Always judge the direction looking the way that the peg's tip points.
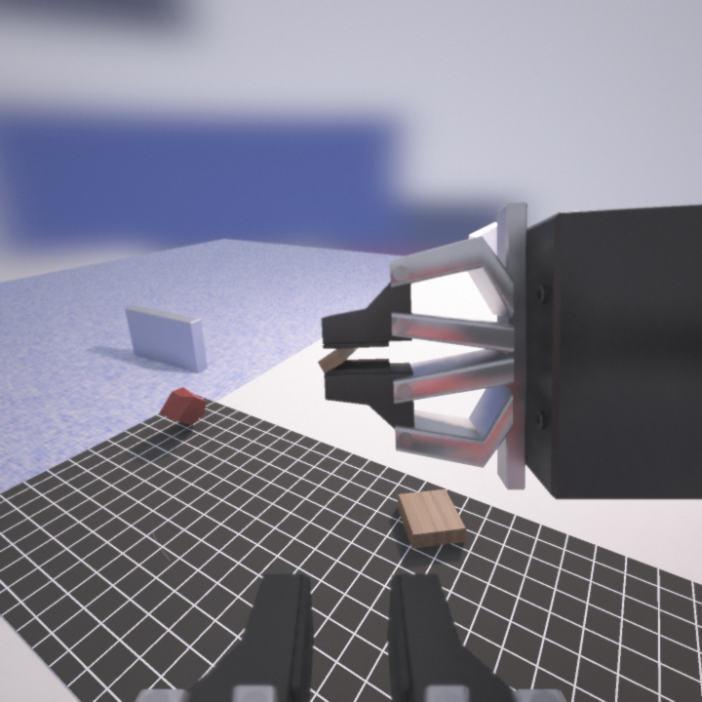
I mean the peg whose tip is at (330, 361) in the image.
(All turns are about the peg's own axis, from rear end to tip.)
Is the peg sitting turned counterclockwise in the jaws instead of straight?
no

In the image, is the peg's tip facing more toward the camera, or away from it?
toward
